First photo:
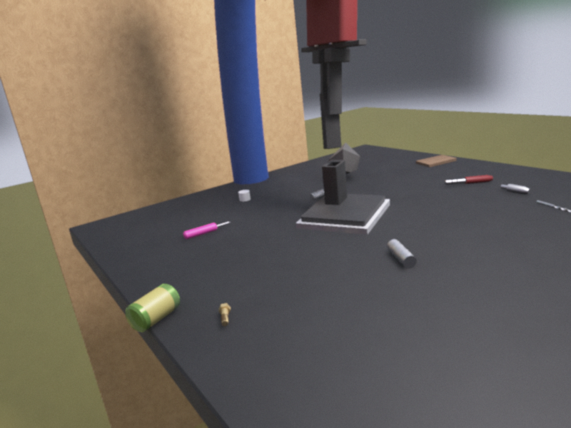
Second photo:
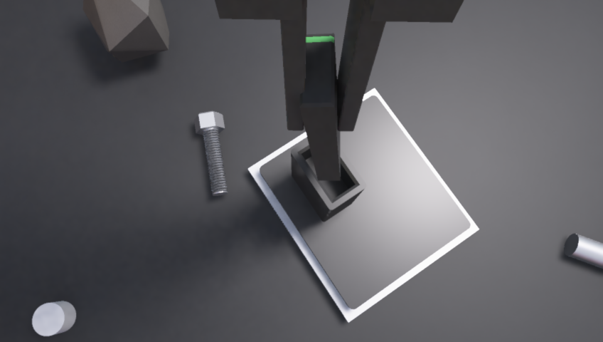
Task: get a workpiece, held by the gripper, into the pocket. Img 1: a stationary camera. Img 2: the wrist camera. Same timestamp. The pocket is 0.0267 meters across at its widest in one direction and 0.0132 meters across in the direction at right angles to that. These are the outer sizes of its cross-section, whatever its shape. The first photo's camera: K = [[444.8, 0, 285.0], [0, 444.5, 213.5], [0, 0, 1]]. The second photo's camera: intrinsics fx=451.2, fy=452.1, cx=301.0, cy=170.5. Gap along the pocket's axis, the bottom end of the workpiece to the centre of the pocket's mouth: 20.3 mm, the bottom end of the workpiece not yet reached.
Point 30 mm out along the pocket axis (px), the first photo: (331, 141)
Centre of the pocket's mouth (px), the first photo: (333, 163)
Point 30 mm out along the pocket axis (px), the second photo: (333, 152)
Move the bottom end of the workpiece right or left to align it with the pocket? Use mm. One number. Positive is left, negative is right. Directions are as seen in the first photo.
0
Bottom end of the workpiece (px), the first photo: (332, 148)
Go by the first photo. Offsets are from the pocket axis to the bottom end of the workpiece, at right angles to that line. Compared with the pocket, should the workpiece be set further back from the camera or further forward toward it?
Further forward
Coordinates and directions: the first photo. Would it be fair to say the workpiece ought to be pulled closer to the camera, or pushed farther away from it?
pulled
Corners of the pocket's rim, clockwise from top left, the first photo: (325, 165), (332, 160), (341, 160), (334, 166)
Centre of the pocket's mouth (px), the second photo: (328, 168)
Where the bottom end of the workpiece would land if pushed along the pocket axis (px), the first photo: (333, 163)
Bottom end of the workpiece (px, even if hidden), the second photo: (329, 155)
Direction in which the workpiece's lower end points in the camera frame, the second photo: [0.10, 0.30, 0.95]
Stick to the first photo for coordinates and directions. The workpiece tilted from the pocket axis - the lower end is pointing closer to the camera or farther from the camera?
Closer
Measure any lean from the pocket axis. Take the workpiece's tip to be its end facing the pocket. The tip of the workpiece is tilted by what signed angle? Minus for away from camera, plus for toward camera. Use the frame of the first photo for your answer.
+9°
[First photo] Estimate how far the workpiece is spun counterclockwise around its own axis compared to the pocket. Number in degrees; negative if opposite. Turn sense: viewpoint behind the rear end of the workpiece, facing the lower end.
-35
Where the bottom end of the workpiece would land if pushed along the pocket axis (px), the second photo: (325, 166)
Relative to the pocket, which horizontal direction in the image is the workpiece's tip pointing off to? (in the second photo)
Right
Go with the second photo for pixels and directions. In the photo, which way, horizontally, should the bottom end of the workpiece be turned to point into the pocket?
Left
